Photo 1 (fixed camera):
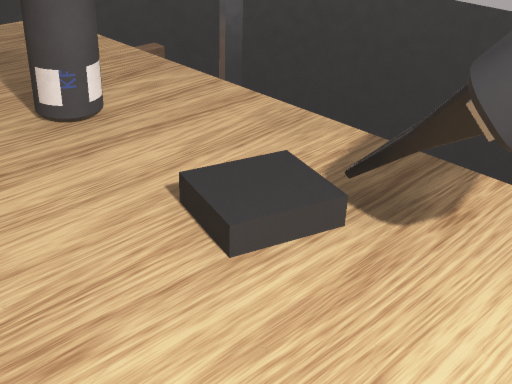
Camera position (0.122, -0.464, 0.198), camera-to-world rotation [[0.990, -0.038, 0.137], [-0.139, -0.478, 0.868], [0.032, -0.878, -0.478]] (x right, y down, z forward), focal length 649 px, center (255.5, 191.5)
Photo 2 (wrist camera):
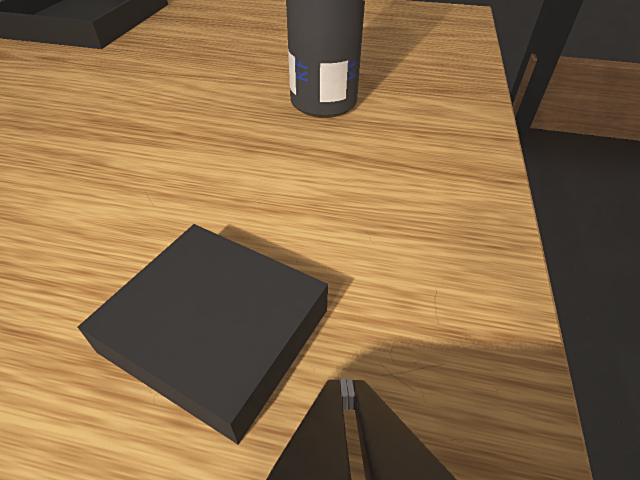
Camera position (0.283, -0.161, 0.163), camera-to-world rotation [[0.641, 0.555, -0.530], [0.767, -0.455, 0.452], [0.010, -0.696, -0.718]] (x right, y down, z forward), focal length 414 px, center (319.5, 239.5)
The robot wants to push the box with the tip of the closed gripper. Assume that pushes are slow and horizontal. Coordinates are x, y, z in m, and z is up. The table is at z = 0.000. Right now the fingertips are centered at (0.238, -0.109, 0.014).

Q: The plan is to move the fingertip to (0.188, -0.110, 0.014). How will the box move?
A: It slides, and turns counterclockwise by about 15° (seen from above).

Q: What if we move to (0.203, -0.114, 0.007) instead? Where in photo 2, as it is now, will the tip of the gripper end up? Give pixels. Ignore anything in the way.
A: (279, 339)
